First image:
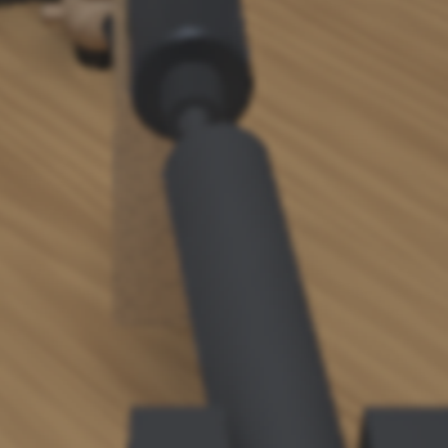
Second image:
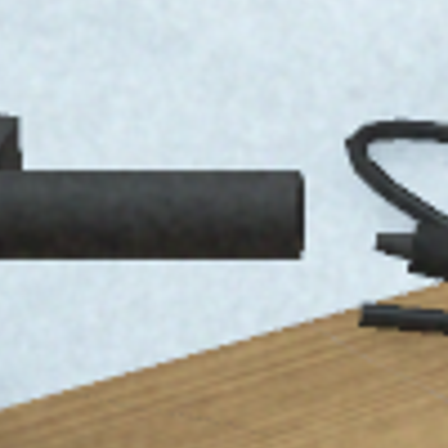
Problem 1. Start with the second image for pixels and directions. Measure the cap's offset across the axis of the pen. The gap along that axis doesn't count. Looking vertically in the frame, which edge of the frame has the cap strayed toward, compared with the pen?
The top edge
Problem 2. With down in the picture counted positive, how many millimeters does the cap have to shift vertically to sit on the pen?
1.9 mm
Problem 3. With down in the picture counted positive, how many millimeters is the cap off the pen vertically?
-1.9 mm
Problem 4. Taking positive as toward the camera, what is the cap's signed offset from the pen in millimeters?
+3.2 mm
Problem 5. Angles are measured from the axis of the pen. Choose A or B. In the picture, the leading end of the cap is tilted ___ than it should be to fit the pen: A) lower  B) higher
B
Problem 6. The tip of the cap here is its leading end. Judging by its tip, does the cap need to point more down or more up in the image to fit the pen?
down
